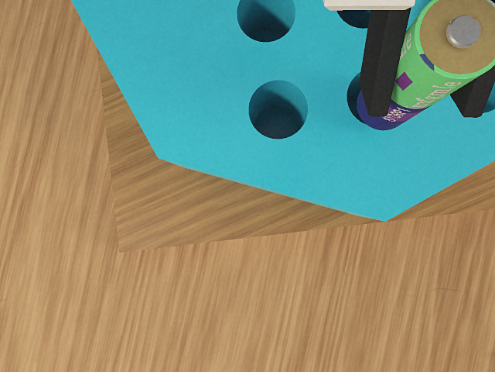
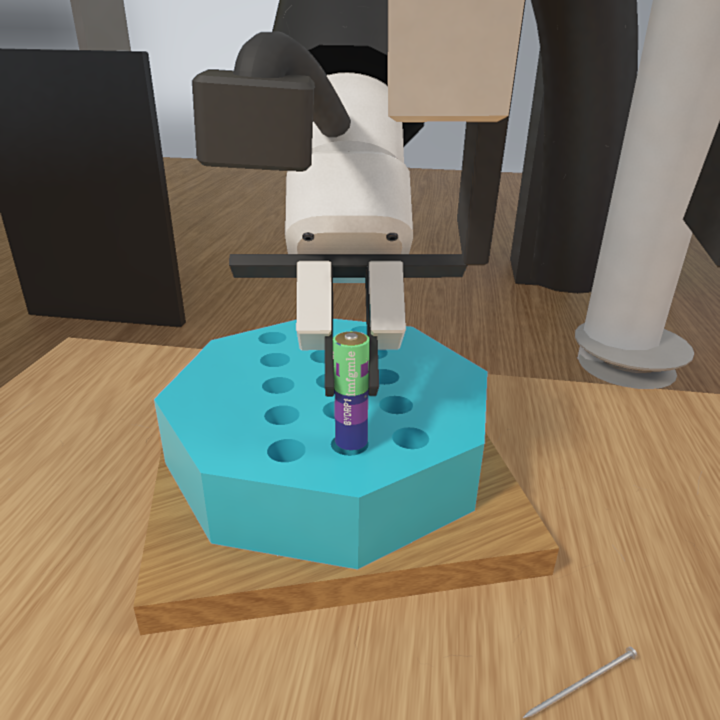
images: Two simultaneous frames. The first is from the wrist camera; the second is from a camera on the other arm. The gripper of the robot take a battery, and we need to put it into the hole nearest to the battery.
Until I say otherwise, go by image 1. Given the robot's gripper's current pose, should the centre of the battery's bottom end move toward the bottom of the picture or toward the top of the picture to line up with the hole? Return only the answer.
up
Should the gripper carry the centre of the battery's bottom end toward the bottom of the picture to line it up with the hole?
no
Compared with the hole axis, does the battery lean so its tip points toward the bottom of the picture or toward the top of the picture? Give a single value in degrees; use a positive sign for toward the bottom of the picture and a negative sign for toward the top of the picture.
0
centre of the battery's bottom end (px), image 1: [383, 104]
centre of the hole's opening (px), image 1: [377, 96]
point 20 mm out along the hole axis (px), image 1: [397, 76]
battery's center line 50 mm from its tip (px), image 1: [461, 33]
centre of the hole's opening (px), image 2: [349, 444]
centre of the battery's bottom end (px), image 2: [351, 441]
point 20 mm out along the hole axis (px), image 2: [349, 406]
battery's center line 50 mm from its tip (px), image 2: [351, 338]
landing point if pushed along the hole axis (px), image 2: [351, 448]
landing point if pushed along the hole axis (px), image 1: [379, 107]
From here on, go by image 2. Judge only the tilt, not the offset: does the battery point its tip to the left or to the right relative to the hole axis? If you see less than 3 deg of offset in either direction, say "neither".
neither
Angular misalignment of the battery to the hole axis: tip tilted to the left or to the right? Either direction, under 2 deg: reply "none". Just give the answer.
none
